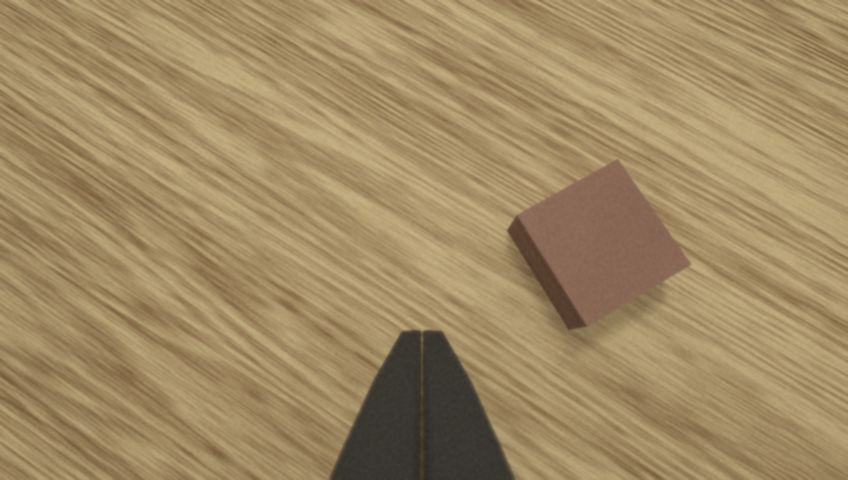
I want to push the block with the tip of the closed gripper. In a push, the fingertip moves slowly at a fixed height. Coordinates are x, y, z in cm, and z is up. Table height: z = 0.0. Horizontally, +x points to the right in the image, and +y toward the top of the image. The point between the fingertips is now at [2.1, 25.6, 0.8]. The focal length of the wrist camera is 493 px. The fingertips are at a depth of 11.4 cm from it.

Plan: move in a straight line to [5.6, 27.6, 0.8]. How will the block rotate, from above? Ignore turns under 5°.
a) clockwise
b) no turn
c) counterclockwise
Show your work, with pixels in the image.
The push goes from [422, 344] to [565, 260].
In the image, it goes mostly right.
The center of mass is at [592, 246].
The push's line passes through the center of mass.
Pushing right, through the center of mass, slides it with almost no turn.
Answer: b

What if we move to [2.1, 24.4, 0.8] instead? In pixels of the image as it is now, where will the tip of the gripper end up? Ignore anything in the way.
[422, 398]

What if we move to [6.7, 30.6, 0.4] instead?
[595, 151]

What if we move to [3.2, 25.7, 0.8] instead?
[470, 339]

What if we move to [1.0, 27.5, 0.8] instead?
[376, 264]
